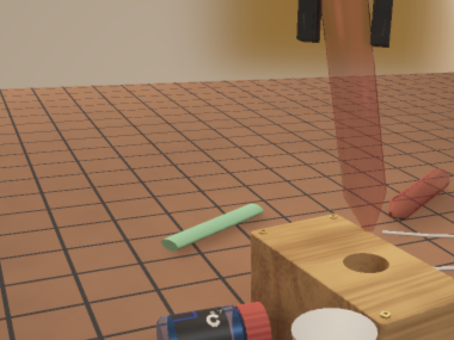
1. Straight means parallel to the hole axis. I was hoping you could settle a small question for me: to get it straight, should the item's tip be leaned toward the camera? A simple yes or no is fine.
No
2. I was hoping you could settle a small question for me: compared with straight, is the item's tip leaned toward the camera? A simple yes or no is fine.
Yes
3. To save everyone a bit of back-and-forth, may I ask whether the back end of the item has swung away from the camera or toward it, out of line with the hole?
Away
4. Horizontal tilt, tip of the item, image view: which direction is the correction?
Left
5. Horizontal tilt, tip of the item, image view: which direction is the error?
Right
